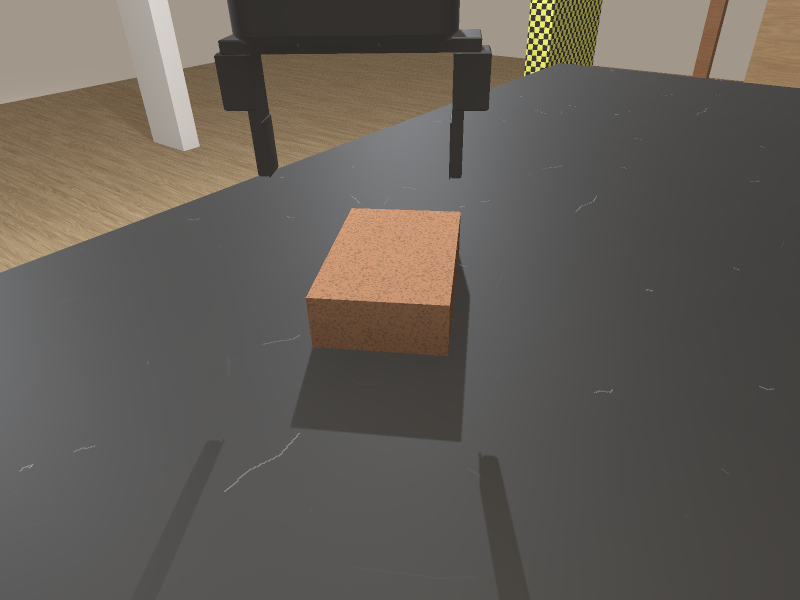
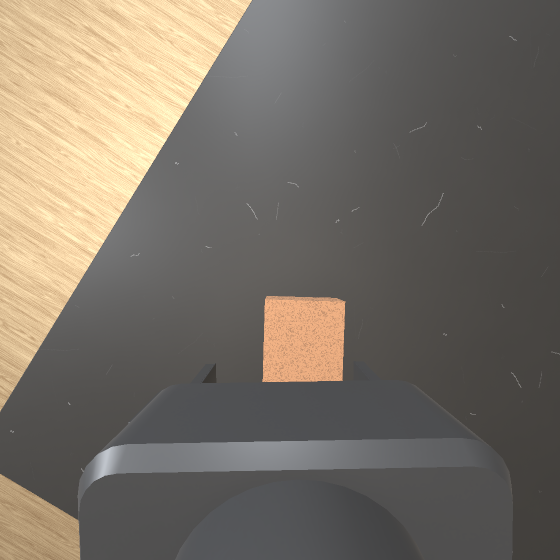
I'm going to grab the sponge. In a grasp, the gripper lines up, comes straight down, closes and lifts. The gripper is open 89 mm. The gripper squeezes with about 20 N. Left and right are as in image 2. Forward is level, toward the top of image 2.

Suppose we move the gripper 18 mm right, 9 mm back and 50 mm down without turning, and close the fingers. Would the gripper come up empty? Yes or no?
No

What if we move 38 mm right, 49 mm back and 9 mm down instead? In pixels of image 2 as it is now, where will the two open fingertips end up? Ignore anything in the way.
(275, 437) and (402, 435)

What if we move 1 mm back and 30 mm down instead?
(227, 357) and (340, 355)
